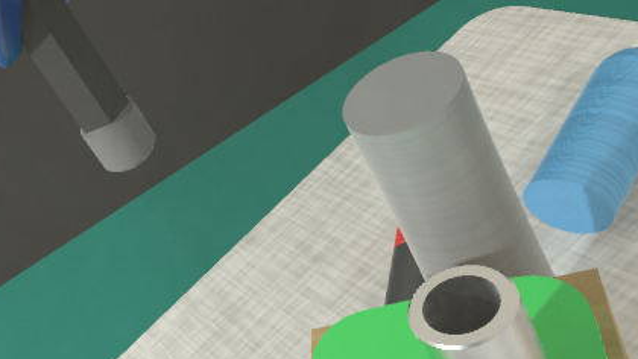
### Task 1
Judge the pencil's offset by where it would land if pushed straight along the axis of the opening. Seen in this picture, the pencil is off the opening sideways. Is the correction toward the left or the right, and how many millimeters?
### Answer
Toward the right, 28.7 mm

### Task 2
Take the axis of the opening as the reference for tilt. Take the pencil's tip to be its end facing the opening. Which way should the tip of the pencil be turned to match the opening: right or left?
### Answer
Right

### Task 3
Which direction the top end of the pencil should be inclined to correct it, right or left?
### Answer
It should be inclined to the left.

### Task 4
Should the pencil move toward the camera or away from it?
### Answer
toward
